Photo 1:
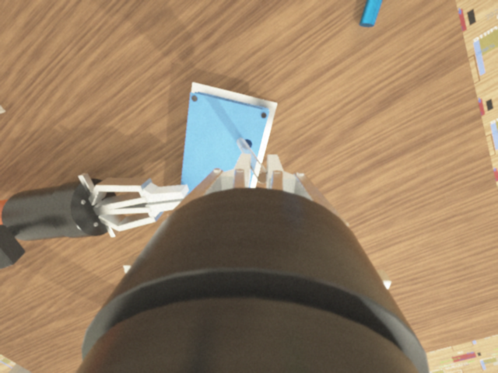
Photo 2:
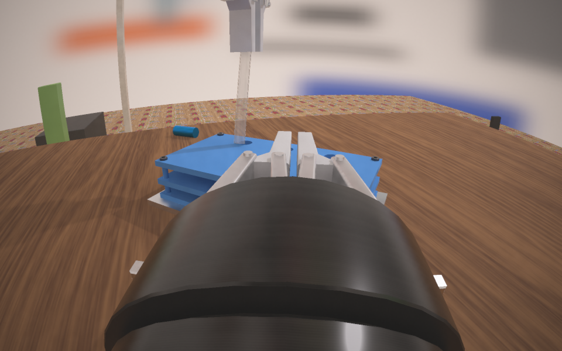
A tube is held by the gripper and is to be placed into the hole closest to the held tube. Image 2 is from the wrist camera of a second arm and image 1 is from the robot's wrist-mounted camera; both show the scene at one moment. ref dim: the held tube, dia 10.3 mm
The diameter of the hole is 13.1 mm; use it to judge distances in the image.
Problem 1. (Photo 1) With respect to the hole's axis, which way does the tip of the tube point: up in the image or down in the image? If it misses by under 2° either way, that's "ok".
ok

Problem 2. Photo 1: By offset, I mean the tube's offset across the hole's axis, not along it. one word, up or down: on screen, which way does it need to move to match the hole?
down

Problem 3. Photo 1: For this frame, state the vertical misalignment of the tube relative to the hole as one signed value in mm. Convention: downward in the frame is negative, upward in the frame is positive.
+3.1 mm

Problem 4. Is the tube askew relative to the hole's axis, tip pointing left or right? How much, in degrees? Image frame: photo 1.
14° left

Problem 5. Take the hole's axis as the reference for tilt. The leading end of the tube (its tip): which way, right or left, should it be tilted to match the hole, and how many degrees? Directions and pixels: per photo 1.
Right, 14°

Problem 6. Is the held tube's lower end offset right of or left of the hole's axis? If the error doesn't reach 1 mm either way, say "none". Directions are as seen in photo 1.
left

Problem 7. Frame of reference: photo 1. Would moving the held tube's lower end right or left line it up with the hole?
right
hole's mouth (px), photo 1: [247, 144]
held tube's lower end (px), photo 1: [240, 142]
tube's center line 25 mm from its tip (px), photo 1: [244, 147]
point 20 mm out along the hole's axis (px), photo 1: [245, 148]
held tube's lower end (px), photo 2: [239, 143]
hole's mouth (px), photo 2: [245, 142]
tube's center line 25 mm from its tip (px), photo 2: [241, 116]
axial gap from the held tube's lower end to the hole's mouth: 0.0014 m
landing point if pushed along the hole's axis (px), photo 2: [239, 144]
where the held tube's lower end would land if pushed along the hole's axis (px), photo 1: [240, 141]
